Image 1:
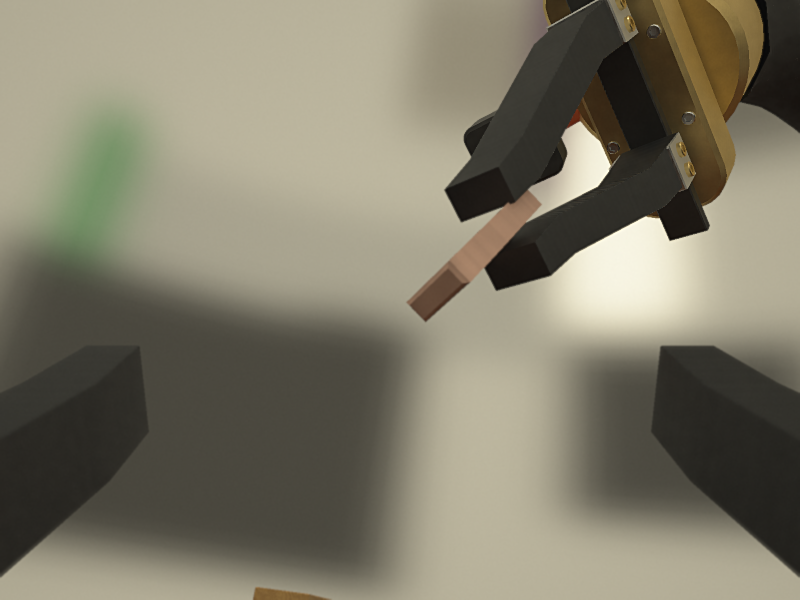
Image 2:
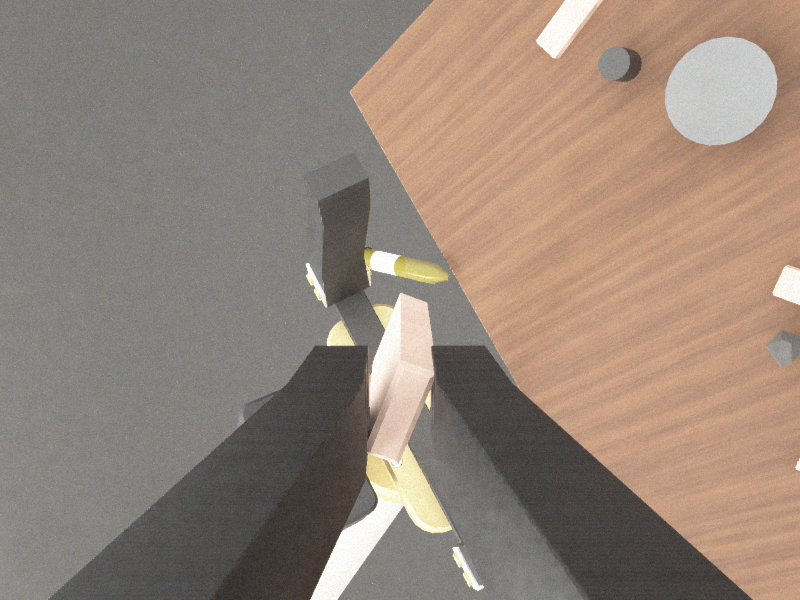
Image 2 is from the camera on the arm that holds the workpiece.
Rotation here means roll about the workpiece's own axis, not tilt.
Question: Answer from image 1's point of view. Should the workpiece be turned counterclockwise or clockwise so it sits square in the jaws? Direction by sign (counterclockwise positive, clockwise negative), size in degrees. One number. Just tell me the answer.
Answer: -21
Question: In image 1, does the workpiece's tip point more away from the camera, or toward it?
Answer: Toward
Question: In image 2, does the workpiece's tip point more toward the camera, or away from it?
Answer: Away
